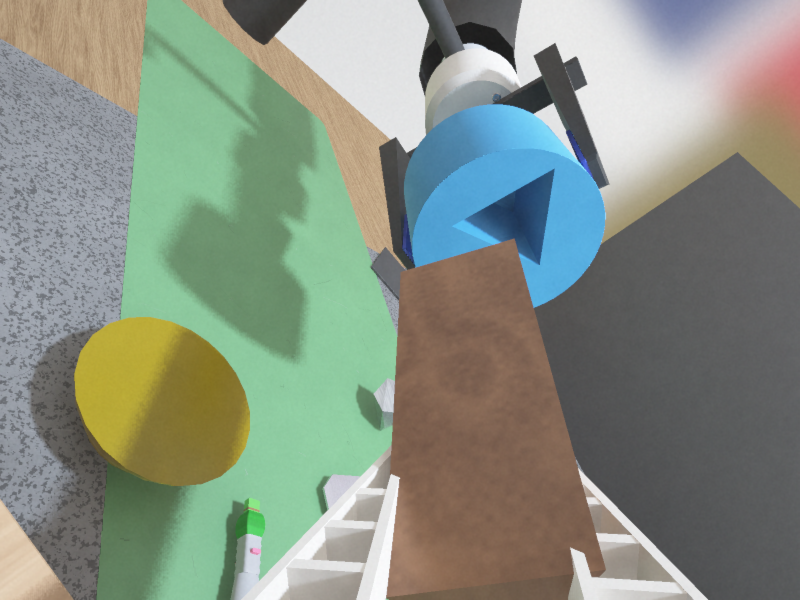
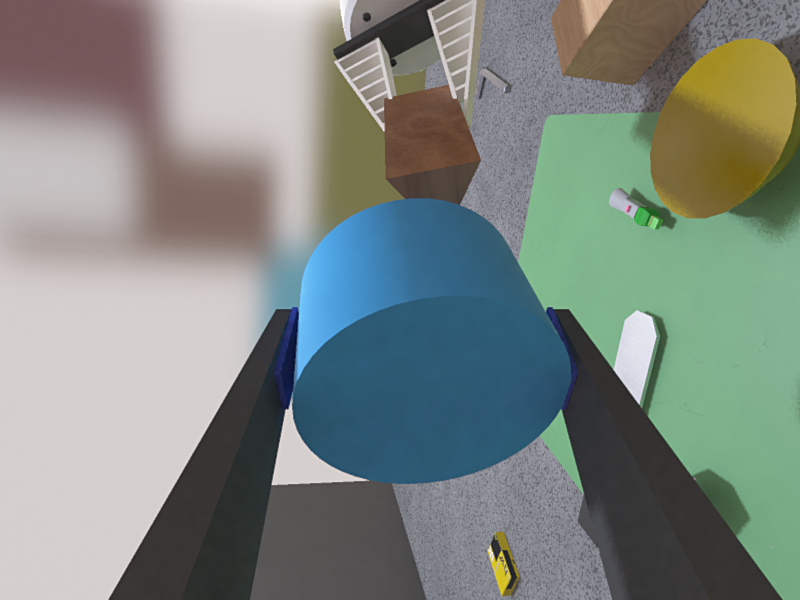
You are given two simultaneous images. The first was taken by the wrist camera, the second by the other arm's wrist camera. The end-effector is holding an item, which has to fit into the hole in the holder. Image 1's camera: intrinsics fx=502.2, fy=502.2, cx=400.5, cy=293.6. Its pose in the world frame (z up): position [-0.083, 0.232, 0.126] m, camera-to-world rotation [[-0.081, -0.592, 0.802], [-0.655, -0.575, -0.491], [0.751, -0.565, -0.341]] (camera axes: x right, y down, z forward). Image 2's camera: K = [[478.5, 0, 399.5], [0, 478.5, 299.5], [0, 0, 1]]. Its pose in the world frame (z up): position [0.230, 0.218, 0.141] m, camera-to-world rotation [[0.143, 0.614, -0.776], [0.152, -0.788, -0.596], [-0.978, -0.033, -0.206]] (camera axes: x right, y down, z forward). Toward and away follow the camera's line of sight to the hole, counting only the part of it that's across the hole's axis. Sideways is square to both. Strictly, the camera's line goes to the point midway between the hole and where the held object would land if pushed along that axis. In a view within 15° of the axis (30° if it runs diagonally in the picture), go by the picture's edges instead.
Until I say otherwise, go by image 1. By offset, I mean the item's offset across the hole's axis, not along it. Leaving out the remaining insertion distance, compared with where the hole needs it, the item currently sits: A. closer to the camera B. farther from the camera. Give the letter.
A
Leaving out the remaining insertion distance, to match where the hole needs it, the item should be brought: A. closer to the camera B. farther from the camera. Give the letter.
B
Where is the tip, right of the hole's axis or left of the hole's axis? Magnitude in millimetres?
left, 24.1 mm
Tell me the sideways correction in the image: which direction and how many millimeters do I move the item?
Right, 24.1 mm
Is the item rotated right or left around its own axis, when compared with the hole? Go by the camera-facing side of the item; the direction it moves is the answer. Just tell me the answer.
right
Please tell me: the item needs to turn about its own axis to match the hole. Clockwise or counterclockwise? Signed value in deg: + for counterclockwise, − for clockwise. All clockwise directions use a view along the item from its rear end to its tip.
11
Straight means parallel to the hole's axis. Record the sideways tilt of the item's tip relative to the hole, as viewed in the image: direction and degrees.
Right, 5°
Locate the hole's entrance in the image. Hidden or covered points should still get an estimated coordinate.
(515, 222)
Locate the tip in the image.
(465, 281)
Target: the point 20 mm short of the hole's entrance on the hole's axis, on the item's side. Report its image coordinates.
(528, 248)
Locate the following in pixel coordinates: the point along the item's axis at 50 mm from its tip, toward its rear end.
(479, 397)
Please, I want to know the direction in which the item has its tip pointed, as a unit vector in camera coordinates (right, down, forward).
[0.03, -0.62, 0.78]
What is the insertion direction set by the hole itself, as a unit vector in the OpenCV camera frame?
[-0.06, -0.61, 0.79]
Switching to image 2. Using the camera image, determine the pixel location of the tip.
(436, 194)
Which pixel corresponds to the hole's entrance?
(393, 283)
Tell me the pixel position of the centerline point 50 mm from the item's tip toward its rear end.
(427, 145)
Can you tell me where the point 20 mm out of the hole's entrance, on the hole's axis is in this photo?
(388, 253)
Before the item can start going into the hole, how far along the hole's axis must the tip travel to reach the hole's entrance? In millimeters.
39.5 mm
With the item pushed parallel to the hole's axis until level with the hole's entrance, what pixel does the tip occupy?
(457, 244)
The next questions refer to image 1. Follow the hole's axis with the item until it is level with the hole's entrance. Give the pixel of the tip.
(449, 223)
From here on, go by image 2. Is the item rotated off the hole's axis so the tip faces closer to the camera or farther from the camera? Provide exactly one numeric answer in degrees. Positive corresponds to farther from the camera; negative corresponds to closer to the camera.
1
